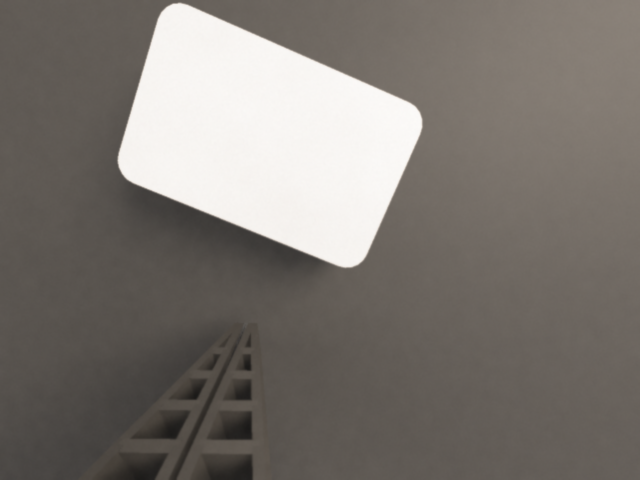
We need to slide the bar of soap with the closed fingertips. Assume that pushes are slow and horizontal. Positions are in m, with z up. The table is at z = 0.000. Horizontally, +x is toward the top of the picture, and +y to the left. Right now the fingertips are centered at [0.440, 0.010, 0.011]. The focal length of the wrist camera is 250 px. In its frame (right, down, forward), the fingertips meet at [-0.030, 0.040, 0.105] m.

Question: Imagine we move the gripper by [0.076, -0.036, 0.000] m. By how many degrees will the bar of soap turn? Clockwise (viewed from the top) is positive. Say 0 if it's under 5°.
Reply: -42
